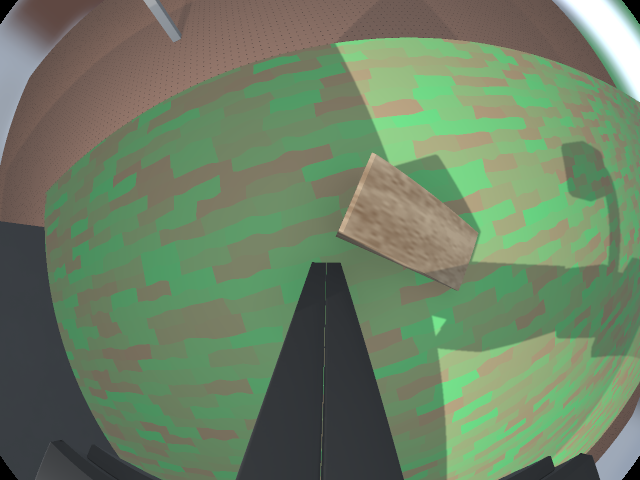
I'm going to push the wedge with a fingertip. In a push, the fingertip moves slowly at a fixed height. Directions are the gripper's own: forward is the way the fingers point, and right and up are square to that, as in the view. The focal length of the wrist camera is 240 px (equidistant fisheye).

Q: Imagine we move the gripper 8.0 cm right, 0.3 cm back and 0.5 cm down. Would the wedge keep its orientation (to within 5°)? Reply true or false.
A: false
